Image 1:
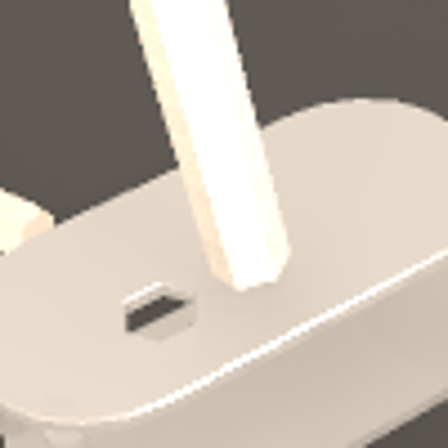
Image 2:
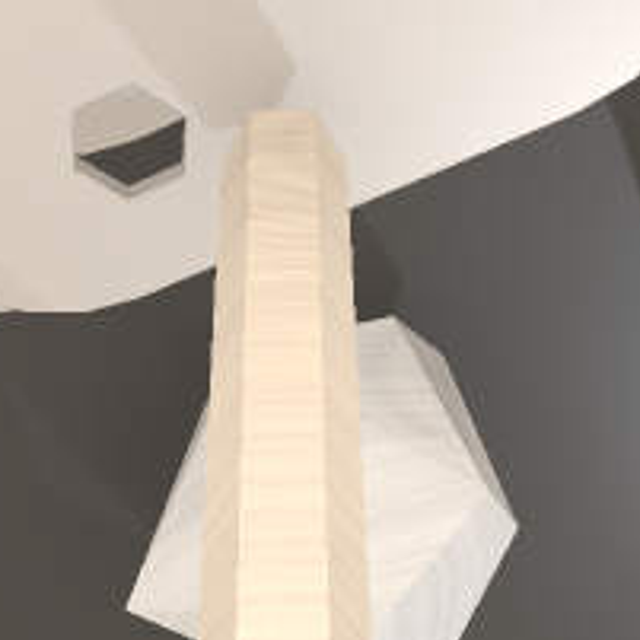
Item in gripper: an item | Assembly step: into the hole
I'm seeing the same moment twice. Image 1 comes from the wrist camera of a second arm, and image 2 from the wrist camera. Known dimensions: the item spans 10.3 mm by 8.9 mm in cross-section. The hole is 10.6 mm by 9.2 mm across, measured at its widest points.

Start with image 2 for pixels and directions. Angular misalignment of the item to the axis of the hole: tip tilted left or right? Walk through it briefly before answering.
Tip at [284, 158]
50 mm back along its center line: [284, 599]
If it were straight, that would be at [345, 628]
The difference has a component of 61.1 px left
At about 16.23 px/mm, that's 61.1 / 16.23 = 3.8 mm
Its rear end leans asin(3.8 / 50) = 4° that way, so its tip points right
Answer: Right
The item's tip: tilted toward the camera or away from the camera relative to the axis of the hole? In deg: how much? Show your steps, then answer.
Tip at [284, 158]
50 mm back along its center line: [284, 599]
If it were straight, that would be at [345, 628]
The difference has a component of 31.0 px toward the camera
At about 10.45 px/mm, that's 31.0 / 10.45 = 3.0 mm
Its rear end leans asin(3.0 / 50) = 3° that way, so its tip points away from the camera
Answer: 3 deg away
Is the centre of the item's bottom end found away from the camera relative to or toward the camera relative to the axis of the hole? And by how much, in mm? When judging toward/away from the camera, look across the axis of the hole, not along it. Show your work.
Image 2: tip at [284, 158], hole at [130, 145]
Image 1: tip at [252, 267], hole at [160, 311]
Let g be the gap along the axis, d the offset away from image 2's camera, and s the offset to the right in image 2
s ≈ 12.7 mm
In image 2 it looks 0.8 mm out along the axis: 0.53 g + 0.84 d - 0.08 s = 0.8
In image 1 it looks 2.9 mm out along the axis: 0.73 g - 0.69 d - 0.02 s = 2.9
Solving: g = 4.0 mm, d = -0.4 mm
Answer: 0.4 mm toward
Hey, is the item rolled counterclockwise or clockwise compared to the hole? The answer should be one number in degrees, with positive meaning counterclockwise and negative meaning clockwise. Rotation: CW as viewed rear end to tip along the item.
-22
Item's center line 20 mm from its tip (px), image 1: [217, 143]
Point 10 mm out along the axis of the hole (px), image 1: [146, 255]
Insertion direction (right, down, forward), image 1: [0.06, 0.71, 0.70]
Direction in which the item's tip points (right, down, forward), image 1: [0.15, 0.73, 0.67]
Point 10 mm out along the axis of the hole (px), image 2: [132, 218]
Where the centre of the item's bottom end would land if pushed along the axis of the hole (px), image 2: [280, 130]
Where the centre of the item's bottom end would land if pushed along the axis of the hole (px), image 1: [256, 289]
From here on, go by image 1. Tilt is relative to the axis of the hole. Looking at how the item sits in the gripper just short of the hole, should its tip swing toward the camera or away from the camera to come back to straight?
Its tip should swing 3° away from the camera.
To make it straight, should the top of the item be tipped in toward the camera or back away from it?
It should be tipped 3 degrees in toward the camera.
